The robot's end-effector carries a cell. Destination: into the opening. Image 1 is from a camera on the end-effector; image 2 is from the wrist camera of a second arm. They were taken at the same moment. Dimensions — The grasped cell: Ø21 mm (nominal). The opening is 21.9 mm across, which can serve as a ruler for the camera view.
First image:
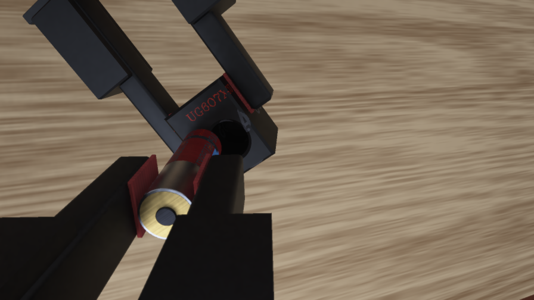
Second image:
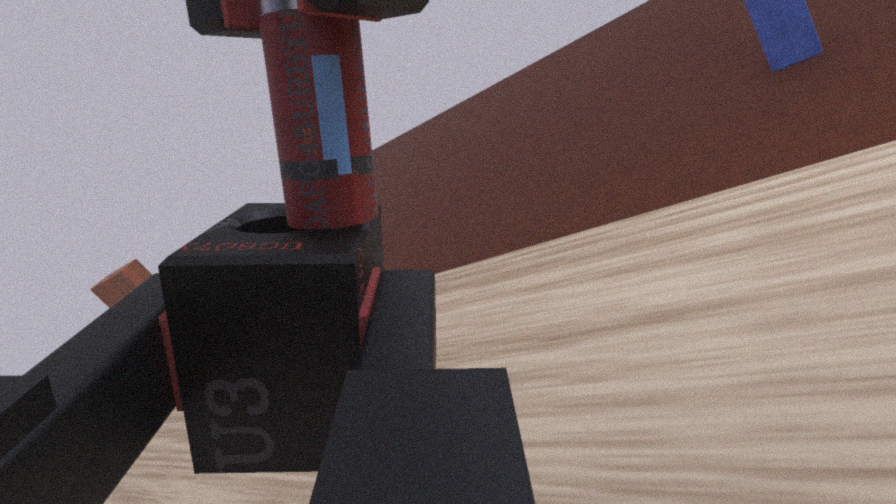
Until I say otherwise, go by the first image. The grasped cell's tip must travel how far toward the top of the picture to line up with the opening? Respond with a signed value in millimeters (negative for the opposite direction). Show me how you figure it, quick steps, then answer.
Tip at (202, 147), opening at (228, 141)
Gap along the axis ≈ 1.1 mm
Pushed straight in, it lands at (202, 146)
Its miss has a component of 5.7 px toward the bottom of the picture
Scale that way ≈ 1.72 px/mm
Offset = 5.7 / 1.72 = 3.3 mm
Answer: 3.3

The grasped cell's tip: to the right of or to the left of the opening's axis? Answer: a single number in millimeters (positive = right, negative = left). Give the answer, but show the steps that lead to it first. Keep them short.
Tip at (202, 147), opening at (228, 141)
Gap along the axis ≈ 1.1 mm
Pushed straight in, it lands at (202, 146)
Its miss has a component of 25.9 px left
Scale that way ≈ 1.8 px/mm
Offset = 25.9 / 1.8 = 14.4 mm
Answer: -14.4

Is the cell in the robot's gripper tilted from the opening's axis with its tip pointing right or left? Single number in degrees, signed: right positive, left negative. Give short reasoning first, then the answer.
Tip at (202, 147)
50 mm back along its center line: (180, 189)
If it were straight, that would be at (172, 188)
The difference has a component of 8.1 px right
At about 2.41 px/mm, that's 8.1 / 2.41 = 3.4 mm
Its back end leans asin(3.4 / 50) = 4° that way, so its tip points left
Answer: -4

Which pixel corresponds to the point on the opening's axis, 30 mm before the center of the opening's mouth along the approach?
(217, 162)

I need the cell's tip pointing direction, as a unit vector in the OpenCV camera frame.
[0.00, -0.35, 0.94]

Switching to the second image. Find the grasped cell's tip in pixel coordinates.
(333, 220)

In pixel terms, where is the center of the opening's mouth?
(282, 219)

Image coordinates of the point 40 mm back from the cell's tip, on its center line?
(312, 39)

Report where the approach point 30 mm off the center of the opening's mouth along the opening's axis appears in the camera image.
(269, 92)

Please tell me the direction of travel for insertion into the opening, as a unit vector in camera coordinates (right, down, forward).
[0.01, 0.95, 0.30]

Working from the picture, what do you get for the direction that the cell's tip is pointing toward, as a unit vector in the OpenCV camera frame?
[0.06, 0.96, 0.26]

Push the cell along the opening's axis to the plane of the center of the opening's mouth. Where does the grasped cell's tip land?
(334, 224)

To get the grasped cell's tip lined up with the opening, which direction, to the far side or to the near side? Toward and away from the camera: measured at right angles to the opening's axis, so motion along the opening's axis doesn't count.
Far side

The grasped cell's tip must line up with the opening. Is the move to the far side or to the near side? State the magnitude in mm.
Far side, 8.8 mm

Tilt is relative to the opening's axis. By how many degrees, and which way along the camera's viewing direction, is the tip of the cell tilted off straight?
3° toward the camera

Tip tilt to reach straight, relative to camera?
3° away from the camera.
